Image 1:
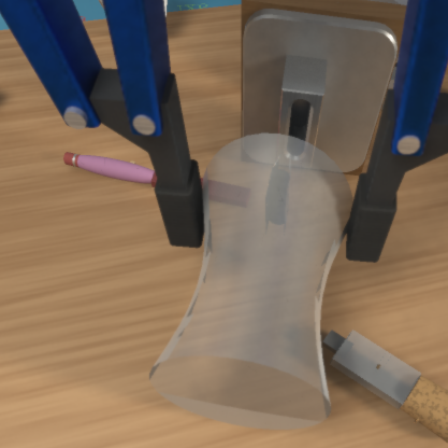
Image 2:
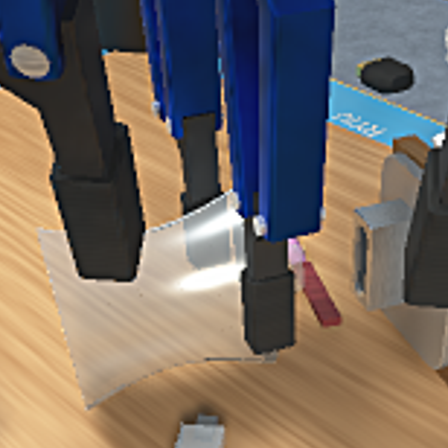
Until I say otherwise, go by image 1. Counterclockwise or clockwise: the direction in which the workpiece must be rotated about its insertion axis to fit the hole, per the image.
clockwise
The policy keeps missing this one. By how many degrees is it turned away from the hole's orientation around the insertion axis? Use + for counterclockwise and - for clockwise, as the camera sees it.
3°
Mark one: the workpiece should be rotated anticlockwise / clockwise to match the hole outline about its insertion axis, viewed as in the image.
clockwise
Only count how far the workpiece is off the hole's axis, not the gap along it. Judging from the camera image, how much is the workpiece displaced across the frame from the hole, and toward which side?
2.9 mm toward the left
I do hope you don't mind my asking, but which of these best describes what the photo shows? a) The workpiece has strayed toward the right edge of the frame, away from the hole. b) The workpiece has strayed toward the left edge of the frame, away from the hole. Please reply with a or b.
b
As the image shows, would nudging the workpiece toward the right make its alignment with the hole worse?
No
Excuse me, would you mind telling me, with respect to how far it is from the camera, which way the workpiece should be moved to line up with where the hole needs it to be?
Farther from the camera
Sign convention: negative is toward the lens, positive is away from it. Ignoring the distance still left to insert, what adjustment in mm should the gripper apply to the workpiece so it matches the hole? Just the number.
1.3
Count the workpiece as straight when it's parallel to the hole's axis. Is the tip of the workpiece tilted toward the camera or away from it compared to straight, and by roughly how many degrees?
Toward the camera, 2°
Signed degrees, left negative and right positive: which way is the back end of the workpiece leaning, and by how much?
-3°
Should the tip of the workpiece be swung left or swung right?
It should be swung left.
